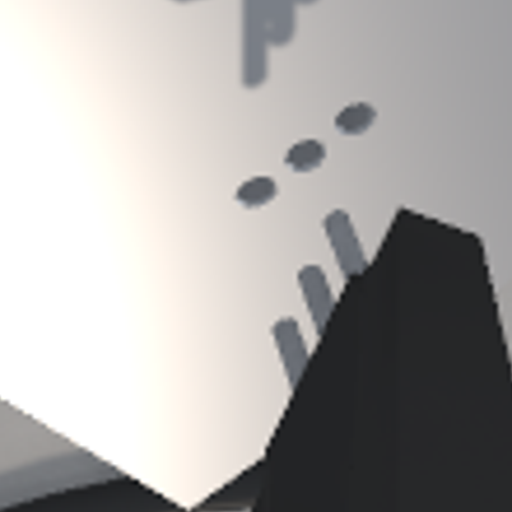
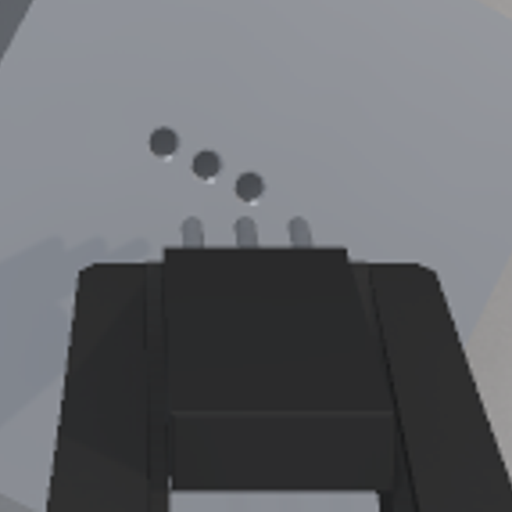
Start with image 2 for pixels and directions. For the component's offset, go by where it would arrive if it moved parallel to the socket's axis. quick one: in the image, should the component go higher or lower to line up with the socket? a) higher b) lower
a
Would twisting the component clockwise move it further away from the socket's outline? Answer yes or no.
No
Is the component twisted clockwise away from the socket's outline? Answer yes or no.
No
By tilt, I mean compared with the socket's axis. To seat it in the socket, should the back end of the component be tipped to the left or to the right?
right
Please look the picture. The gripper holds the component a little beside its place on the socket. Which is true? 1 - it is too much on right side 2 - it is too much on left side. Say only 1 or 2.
1
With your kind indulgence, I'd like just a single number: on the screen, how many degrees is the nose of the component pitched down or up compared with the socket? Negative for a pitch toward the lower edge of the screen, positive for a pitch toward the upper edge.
+6°
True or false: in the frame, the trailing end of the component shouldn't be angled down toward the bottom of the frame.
True
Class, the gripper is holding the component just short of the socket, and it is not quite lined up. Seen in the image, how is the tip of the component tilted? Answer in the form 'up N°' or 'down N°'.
up 6°
